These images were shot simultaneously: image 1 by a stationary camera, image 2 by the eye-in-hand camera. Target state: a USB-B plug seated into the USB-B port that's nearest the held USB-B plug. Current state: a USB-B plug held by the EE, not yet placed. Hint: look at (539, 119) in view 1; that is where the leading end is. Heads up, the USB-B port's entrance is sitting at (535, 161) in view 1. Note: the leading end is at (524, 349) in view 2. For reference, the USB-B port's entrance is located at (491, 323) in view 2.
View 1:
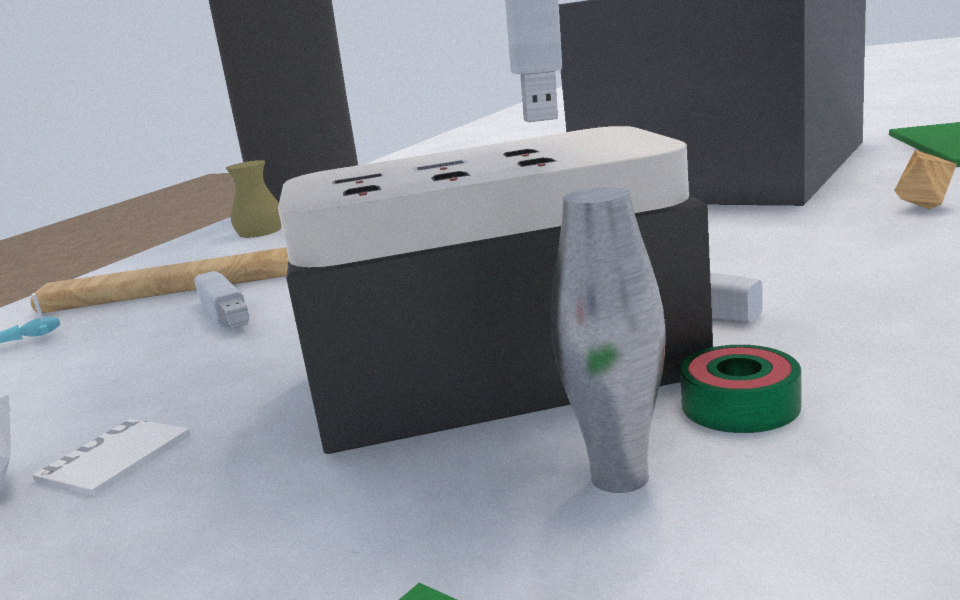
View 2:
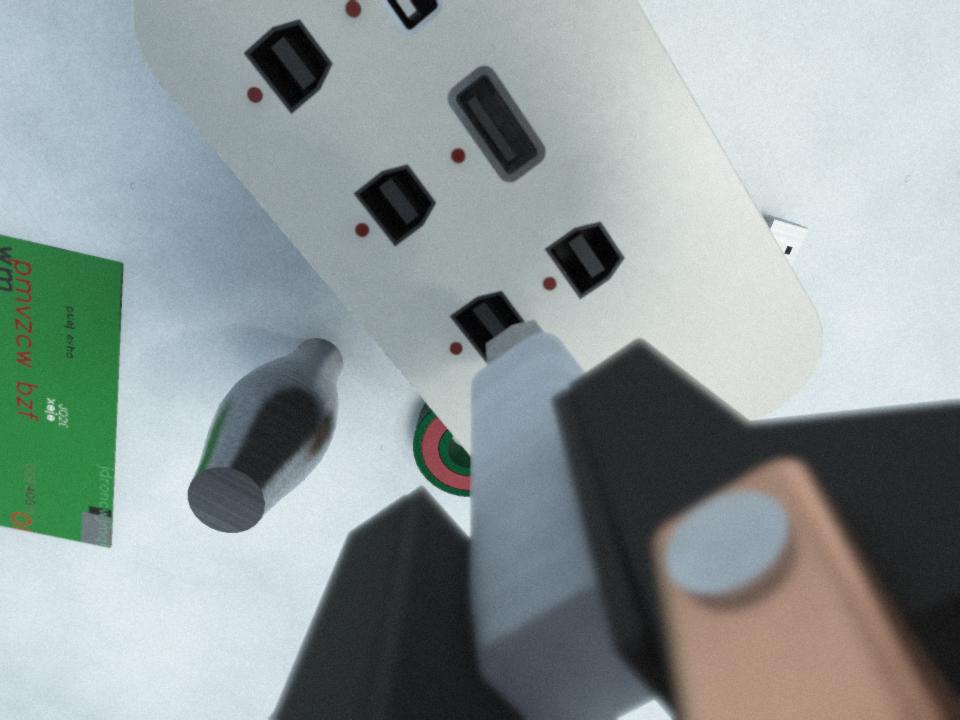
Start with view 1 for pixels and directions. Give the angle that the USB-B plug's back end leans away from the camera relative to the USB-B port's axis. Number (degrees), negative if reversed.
1
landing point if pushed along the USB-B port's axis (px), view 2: (521, 326)
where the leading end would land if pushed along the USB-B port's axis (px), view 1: (543, 157)
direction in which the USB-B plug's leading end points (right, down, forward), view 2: [-0.01, -0.39, 0.92]
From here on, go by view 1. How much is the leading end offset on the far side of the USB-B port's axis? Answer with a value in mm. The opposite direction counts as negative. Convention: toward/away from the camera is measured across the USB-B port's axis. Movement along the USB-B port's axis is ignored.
4
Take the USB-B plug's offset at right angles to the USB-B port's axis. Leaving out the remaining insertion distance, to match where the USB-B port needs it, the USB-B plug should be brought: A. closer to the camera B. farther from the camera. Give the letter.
A
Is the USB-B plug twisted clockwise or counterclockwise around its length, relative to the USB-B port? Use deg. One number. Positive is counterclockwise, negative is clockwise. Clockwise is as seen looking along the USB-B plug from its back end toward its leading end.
1
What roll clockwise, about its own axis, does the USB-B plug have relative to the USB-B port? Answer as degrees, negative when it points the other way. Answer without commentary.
-1
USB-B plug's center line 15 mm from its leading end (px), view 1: (535, 59)
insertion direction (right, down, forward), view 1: [0.13, 0.94, 0.33]
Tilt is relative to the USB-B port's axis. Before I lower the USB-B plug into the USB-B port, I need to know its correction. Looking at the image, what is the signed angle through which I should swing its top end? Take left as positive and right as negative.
2°
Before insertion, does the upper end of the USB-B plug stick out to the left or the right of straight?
right
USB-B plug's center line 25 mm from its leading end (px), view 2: (542, 440)
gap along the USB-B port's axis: 10 mm
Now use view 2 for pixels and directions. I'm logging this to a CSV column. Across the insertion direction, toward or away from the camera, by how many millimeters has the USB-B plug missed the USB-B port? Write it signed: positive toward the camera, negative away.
-1
